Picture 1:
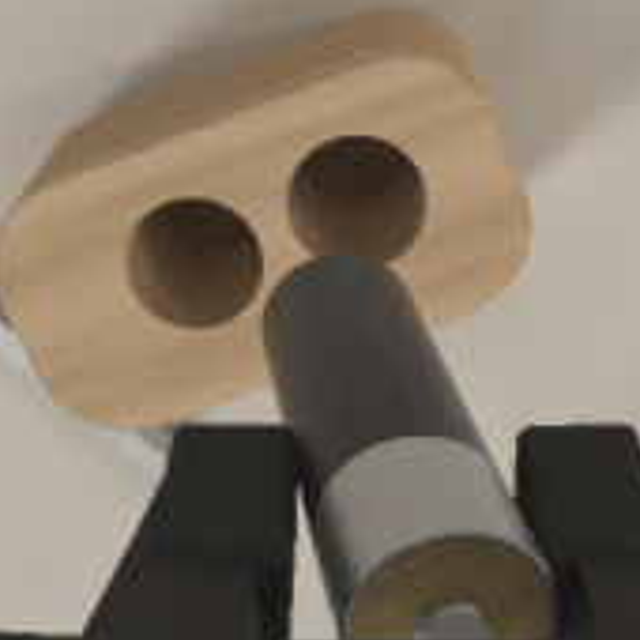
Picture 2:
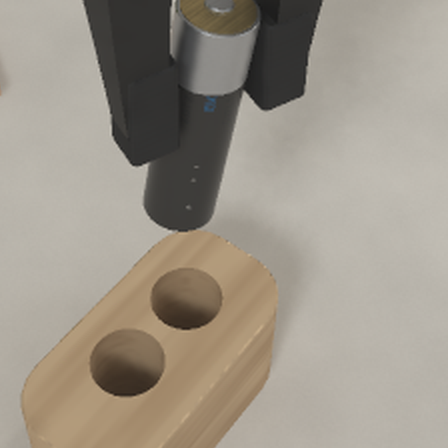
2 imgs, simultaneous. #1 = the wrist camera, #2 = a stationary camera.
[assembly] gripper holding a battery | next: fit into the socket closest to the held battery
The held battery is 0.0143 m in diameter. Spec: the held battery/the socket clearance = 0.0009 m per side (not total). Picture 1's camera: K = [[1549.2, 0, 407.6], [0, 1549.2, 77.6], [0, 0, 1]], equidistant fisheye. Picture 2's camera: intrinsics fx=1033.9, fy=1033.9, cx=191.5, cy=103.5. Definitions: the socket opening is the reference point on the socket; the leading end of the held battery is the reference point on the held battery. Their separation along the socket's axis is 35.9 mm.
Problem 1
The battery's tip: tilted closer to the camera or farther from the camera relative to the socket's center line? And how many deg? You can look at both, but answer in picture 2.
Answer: 3° closer
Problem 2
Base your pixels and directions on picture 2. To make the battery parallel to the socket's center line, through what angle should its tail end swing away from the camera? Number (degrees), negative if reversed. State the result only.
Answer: -3
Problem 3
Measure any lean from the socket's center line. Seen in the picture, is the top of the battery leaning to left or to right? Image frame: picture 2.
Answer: right
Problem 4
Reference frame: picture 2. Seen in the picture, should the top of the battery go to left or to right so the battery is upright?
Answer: left
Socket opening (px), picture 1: (356, 203)
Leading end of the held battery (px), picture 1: (338, 323)
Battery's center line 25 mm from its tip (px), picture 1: (384, 448)
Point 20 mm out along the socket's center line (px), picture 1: (357, 261)
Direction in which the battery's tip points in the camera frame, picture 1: [-0.18, -0.24, 0.95]
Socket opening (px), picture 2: (186, 298)
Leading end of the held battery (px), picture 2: (178, 204)
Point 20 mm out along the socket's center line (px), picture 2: (185, 245)
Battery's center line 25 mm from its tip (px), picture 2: (196, 115)
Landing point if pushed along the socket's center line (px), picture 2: (180, 303)
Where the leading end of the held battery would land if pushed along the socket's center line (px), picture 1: (340, 207)
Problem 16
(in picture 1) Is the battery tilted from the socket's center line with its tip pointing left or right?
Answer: Left
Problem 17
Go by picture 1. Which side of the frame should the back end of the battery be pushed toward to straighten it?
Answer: Left
